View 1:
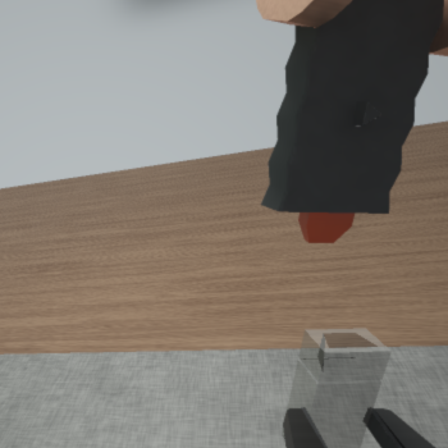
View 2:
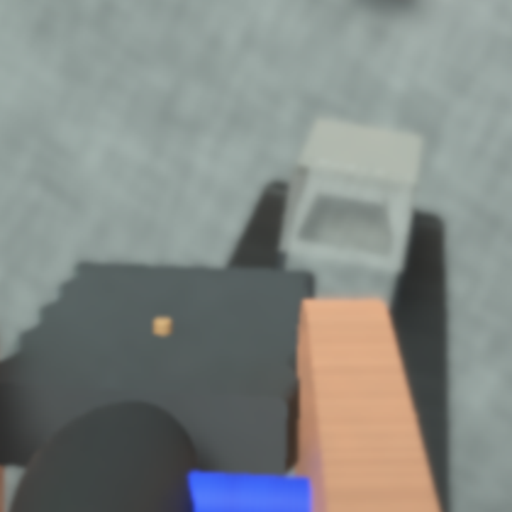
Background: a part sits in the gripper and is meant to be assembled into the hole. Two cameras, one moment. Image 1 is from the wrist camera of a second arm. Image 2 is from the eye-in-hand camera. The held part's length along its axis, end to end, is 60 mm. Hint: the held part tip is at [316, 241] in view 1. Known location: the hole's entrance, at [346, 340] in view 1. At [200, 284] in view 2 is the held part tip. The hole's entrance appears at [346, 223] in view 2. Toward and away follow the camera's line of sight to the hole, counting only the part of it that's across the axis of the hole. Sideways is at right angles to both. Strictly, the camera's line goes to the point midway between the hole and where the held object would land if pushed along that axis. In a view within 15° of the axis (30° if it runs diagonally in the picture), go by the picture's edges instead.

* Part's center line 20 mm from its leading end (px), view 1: [344, 121]
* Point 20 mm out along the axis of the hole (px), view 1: [371, 246]
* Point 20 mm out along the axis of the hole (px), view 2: [329, 284]
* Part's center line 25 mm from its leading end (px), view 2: [163, 370]
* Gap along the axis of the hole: 22 mm
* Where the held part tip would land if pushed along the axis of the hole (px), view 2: [237, 219]
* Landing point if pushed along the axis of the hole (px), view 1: [294, 346]
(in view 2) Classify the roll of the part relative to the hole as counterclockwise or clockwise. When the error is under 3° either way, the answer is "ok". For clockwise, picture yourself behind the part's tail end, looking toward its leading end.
Counterclockwise
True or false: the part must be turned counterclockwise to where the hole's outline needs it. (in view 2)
False
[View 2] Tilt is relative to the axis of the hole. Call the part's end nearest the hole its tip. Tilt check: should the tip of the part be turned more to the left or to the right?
right
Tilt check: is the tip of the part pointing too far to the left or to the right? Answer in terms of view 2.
left
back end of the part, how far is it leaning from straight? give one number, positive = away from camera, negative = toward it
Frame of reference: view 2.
-5.2°
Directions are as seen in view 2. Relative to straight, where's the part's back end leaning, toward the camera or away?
It's leaning toward the camera.
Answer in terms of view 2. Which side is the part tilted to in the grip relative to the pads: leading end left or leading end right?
Right
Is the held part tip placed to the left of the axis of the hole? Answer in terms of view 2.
Yes
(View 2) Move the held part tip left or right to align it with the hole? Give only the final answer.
Right
